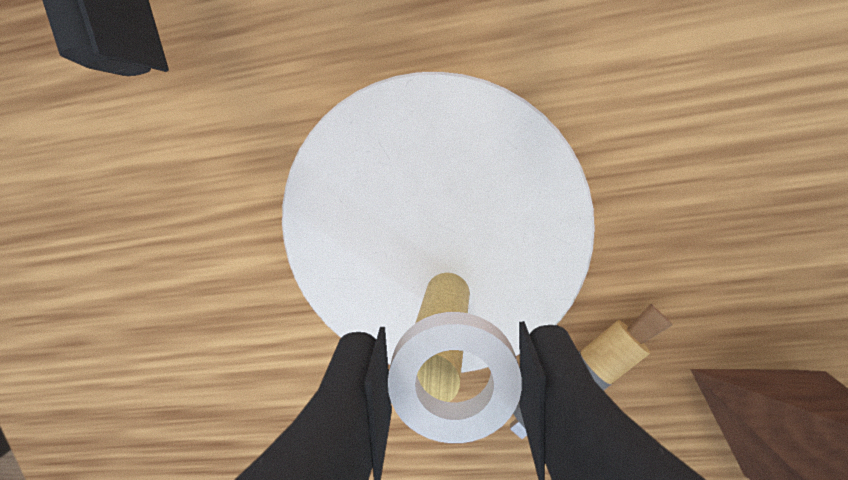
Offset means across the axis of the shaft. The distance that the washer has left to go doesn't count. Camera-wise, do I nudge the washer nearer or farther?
farther

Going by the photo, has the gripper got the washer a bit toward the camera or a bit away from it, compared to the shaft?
A bit toward the camera, 7.7 mm.

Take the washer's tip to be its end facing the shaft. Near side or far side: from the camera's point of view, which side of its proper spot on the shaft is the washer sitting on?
Near side

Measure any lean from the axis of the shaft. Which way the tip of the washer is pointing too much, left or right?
It points too much to the left.

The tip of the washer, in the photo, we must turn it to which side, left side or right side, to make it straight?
right

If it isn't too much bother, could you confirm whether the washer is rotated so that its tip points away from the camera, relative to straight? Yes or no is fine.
Yes

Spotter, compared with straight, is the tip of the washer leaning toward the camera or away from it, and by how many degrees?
Away from the camera, 3.1°

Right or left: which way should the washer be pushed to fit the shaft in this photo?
It should be pushed to the left.

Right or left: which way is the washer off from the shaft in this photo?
It's off to the right.

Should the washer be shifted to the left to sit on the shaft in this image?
Yes
